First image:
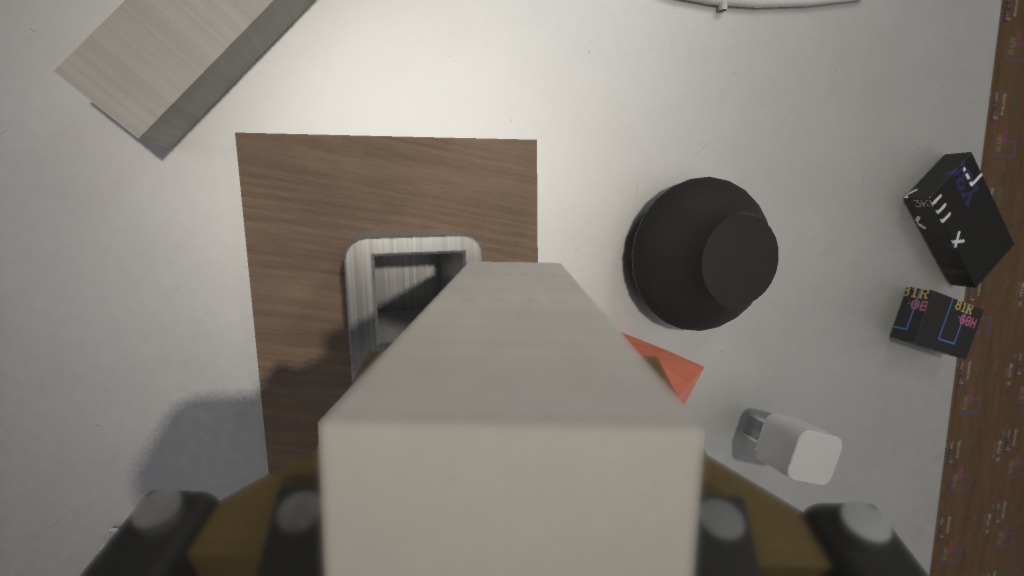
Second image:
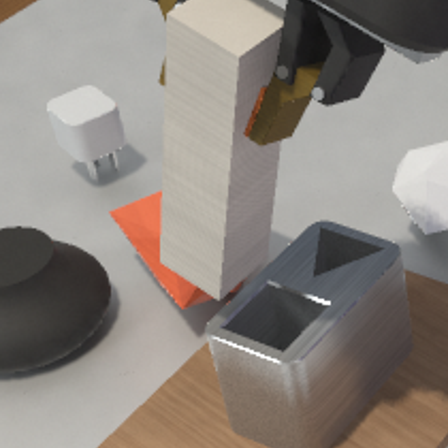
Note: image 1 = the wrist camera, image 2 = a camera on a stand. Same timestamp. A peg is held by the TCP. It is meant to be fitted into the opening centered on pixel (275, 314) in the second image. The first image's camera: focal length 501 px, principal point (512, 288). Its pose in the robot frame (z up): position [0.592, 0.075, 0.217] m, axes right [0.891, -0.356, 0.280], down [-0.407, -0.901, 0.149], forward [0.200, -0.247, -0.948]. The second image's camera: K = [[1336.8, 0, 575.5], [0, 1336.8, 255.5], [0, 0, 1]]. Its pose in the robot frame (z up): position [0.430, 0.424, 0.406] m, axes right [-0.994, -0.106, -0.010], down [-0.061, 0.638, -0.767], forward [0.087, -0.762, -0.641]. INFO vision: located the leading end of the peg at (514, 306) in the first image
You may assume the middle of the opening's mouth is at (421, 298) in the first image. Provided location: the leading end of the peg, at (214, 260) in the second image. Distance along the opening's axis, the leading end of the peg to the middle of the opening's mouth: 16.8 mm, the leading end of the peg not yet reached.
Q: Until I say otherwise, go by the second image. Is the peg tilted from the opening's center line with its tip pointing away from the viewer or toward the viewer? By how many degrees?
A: away, 12 degrees
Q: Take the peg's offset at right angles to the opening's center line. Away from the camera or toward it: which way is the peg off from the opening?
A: away
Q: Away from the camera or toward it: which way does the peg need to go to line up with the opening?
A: toward
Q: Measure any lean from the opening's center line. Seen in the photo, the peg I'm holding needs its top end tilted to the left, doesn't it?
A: Yes
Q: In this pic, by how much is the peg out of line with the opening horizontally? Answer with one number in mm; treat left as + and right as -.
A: +18.7 mm
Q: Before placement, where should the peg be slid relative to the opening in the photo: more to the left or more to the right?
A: It should be slid more to the right.
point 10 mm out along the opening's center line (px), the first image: (424, 303)
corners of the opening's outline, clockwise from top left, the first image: (374, 256), (463, 253), (465, 336), (379, 344)
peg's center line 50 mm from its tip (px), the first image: (513, 346)
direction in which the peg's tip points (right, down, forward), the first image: [0.01, -0.15, 0.99]
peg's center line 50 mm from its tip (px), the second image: (220, 174)
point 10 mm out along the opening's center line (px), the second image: (271, 296)
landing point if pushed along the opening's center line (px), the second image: (221, 291)
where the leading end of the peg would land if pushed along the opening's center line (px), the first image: (501, 298)
